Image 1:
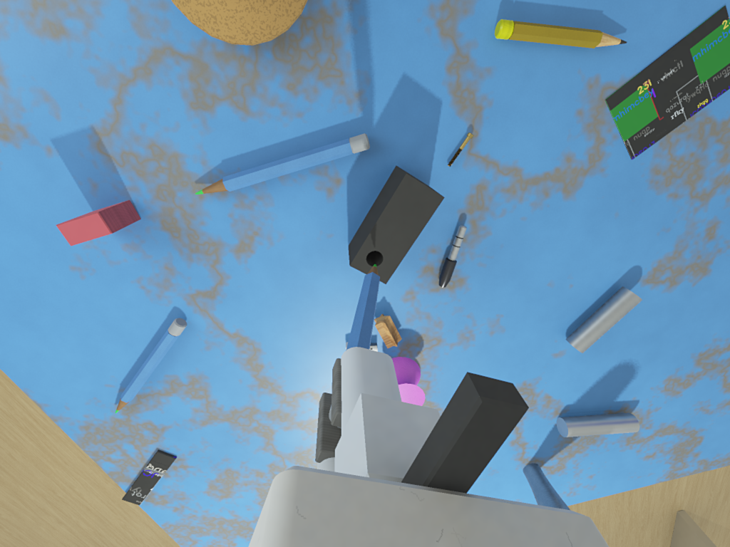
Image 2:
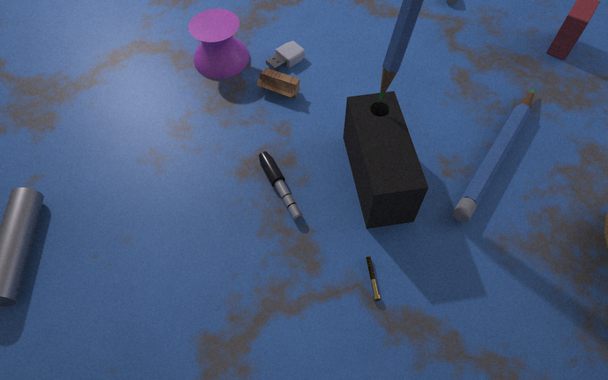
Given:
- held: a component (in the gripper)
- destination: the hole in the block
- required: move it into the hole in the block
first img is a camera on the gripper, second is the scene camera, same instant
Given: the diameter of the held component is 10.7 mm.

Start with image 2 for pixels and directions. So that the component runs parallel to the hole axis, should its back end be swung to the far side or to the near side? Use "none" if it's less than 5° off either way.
near side

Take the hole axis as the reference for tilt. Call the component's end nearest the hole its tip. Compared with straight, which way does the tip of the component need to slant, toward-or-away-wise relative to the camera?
Away from the camera

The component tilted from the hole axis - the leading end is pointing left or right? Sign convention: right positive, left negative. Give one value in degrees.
-6

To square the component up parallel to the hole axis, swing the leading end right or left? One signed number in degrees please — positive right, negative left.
6

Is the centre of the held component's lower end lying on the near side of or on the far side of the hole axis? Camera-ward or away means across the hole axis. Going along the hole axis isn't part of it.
far side

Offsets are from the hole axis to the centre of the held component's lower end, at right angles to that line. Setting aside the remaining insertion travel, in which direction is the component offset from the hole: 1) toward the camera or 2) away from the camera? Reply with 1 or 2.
2
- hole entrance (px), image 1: (374, 258)
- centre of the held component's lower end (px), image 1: (375, 264)
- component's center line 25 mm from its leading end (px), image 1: (371, 280)
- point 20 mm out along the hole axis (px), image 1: (377, 270)
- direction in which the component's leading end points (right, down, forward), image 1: [0.11, -0.41, 0.90]
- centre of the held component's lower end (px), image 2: (380, 98)
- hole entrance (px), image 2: (379, 109)
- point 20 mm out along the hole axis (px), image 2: (384, 85)
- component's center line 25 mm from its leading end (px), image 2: (391, 64)
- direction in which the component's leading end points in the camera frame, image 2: [-0.12, 0.61, 0.78]
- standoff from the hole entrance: 7.6 mm
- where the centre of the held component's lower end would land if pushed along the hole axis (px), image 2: (378, 107)
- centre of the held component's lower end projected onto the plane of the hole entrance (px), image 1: (374, 260)

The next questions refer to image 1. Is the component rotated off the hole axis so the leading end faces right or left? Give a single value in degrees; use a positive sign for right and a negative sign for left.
10

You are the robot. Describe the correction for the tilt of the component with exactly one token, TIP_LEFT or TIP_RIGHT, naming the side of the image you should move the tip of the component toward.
TIP_LEFT
